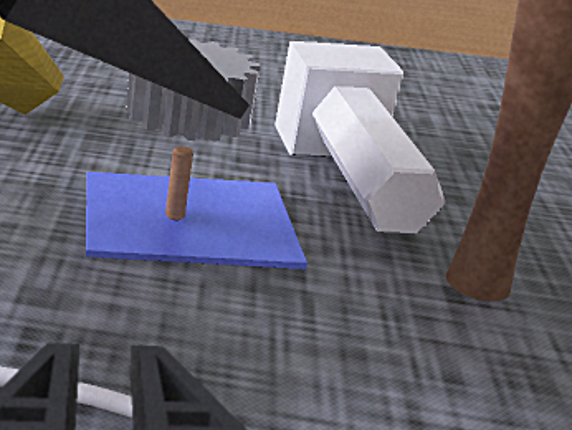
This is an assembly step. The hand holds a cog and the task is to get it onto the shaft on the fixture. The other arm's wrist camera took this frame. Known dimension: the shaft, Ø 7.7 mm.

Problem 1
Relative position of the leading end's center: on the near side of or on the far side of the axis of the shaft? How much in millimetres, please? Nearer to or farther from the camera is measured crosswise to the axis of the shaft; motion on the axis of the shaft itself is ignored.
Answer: Far side, 0.5 mm

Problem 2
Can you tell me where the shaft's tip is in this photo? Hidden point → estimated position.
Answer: (183, 149)

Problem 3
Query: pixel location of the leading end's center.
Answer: (188, 114)

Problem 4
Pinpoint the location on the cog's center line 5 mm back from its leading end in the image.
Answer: (190, 101)

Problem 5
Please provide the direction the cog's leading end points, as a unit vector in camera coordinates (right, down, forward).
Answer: [-0.07, 0.89, 0.45]

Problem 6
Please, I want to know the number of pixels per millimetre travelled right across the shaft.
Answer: 2.7

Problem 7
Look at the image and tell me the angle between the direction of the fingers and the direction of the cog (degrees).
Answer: 57°

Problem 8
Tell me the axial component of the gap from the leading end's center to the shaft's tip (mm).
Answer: 13.9 mm

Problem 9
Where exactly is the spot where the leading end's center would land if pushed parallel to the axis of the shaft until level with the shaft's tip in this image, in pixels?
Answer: (184, 148)

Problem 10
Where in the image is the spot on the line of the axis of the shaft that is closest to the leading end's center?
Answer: (187, 115)

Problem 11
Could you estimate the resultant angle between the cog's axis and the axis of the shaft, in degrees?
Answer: 0°
